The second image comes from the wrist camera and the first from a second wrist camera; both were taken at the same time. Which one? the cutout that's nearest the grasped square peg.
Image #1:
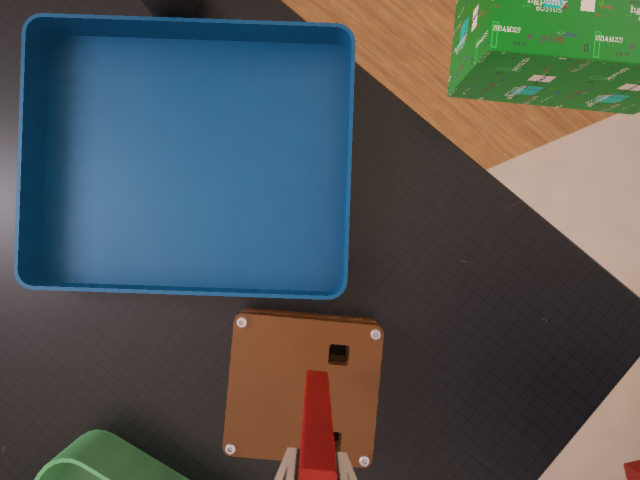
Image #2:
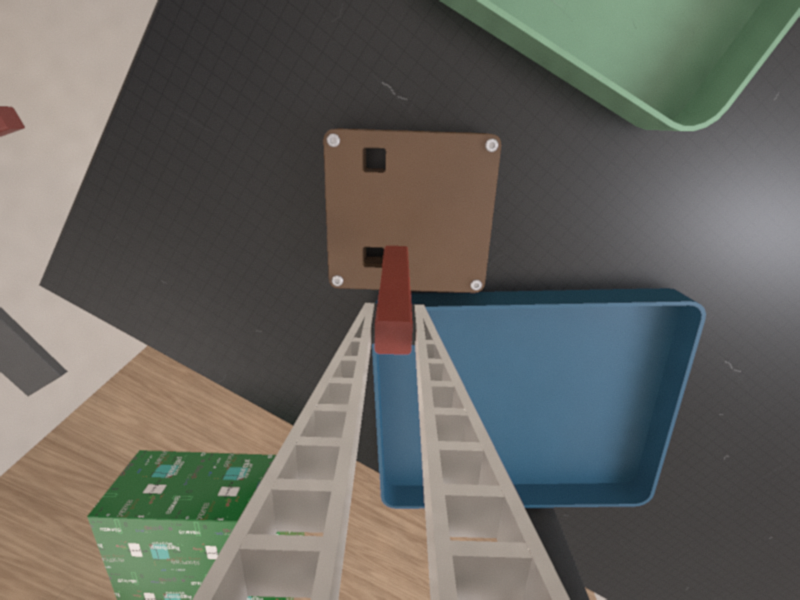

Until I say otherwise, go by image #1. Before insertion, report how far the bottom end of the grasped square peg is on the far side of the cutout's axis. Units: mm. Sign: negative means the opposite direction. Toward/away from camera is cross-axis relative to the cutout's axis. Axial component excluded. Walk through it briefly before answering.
Image #1: tip at (316, 381), cutout at (338, 354)
Image #2: tip at (396, 256), cutout at (373, 257)
Let g be the gap along the axis, d the offset away from image #1's camera, and s the offset to the right in image #1
s ≈ -15.0 mm
In image #1 it looks 11.8 mm out along the axis: 0.3 g + 0.95 d + 0.1 s = 11.8
In image #2 it looks -2.7 mm out along the axis: 0.3 g - 0.89 d + 0.34 s = -2.7
Solving: g = 25.6 mm, d = 5.9 mm
Answer: 5.9
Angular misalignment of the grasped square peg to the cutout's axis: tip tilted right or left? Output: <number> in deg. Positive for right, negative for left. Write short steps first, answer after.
Tip at (316, 381)
50 mm back along its center line: (316, 425)
If it were straight, that would be at (316, 425)
The difference has a component of 0.0 px left
At about 2.32 px/mm, that's 0.0 / 2.32 = 0.0 mm
Its rear end leans asin(0.0 / 50) = 0° that way
Answer: 0
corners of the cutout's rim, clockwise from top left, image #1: (329, 343), (350, 345), (348, 366), (327, 364)
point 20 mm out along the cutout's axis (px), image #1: (341, 365)
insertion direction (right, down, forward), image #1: [0.00, 0.00, 1.00]
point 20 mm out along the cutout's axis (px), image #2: (371, 268)
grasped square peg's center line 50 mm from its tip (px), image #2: (394, 291)
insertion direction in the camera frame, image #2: [0.01, -0.39, 0.92]
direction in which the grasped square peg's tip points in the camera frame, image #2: [0.01, -0.39, 0.92]
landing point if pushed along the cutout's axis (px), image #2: (396, 244)
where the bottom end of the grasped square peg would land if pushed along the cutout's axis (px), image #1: (316, 366)
